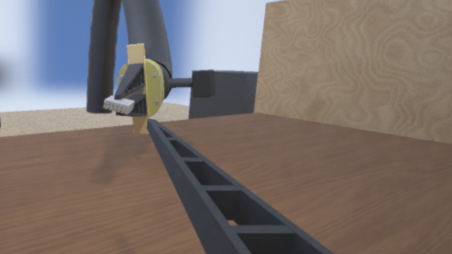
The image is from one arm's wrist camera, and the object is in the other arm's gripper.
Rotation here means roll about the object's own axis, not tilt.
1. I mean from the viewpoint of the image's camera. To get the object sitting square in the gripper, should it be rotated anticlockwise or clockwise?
anticlockwise
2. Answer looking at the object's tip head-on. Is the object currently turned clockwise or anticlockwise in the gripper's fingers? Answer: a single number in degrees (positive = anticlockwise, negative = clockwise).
-17.3
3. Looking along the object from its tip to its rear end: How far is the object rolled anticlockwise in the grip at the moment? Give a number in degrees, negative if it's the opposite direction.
-17.3
